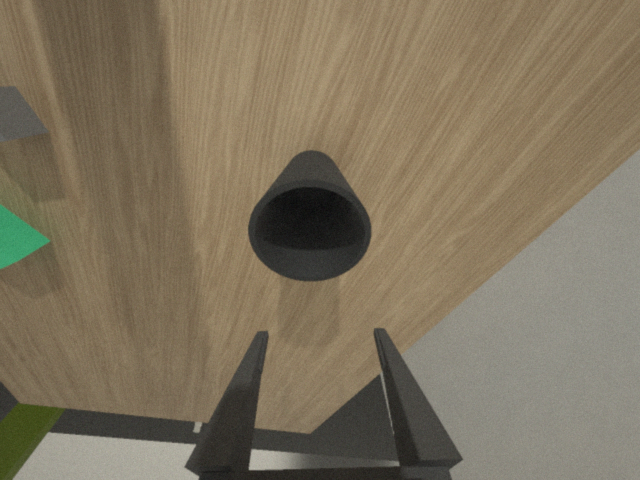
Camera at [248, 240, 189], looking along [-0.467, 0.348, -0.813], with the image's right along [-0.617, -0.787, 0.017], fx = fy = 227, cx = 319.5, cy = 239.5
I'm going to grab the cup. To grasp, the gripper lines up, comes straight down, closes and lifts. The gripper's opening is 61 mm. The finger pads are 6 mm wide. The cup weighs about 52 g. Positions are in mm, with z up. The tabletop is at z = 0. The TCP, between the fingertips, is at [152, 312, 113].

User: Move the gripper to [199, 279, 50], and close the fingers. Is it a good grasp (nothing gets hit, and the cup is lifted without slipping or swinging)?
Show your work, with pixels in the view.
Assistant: Open fingertips: [269, 195] and [361, 193]
Their height above the table: 50 mm
Way in: a finger hits the cup at [253, 225].
Answer: No

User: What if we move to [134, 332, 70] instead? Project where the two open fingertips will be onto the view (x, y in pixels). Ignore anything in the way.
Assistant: [276, 302] and [352, 301]
